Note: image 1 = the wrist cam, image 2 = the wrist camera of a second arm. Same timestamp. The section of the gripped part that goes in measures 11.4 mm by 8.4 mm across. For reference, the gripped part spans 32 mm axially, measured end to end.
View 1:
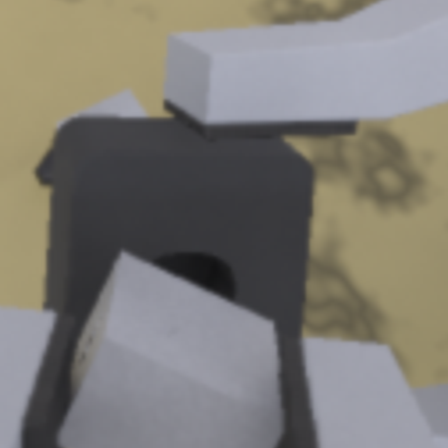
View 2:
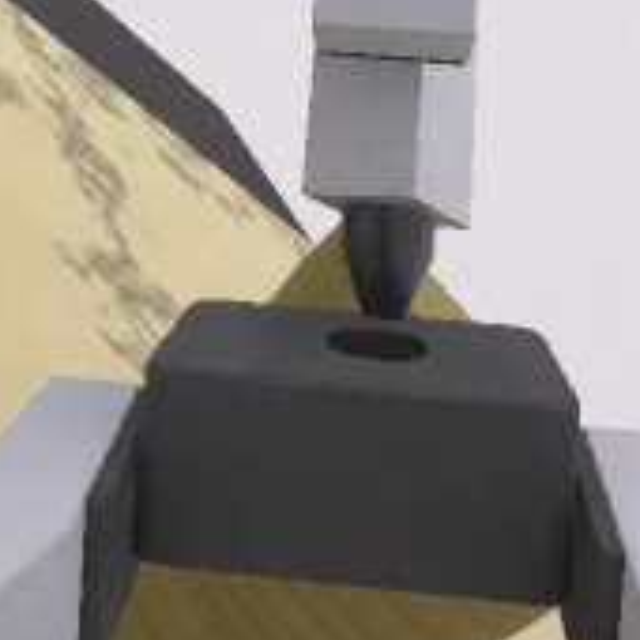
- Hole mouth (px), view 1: (186, 291)
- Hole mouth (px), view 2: (377, 344)

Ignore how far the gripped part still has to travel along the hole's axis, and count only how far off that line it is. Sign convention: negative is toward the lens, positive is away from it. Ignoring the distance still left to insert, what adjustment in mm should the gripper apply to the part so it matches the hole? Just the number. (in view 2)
-2

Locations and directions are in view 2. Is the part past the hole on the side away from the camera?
Yes
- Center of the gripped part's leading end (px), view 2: (382, 317)
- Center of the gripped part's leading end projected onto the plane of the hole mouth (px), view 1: (173, 288)
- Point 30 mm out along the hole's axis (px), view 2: (397, 29)
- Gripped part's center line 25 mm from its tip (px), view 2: (398, 66)

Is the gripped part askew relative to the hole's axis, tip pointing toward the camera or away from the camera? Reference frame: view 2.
Toward
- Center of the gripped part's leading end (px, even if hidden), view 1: (177, 296)
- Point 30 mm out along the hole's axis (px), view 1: (264, 416)

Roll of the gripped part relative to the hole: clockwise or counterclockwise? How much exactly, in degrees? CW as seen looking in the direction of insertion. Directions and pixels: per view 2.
Clockwise, 21 degrees
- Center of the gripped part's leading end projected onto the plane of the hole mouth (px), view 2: (381, 340)
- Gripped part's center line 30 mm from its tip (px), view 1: (170, 421)

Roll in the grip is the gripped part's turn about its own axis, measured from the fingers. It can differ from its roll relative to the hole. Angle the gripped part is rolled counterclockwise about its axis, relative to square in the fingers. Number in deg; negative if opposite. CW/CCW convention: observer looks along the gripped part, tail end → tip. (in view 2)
-21
